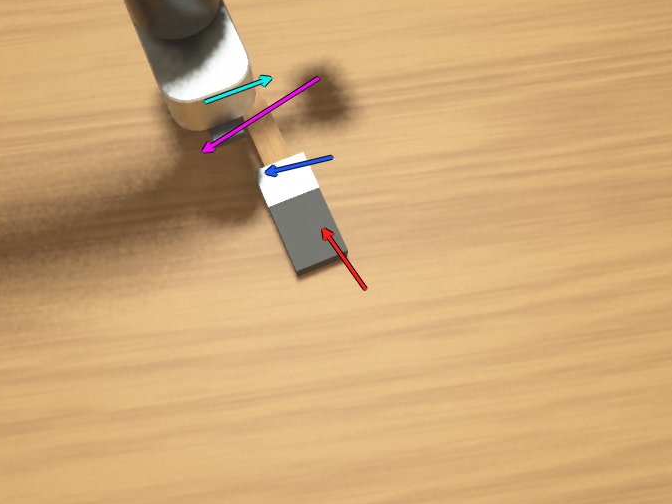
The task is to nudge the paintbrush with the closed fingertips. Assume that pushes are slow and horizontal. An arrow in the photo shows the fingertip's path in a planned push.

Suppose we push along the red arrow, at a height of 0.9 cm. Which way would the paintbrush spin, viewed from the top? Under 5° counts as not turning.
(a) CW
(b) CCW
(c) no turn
c
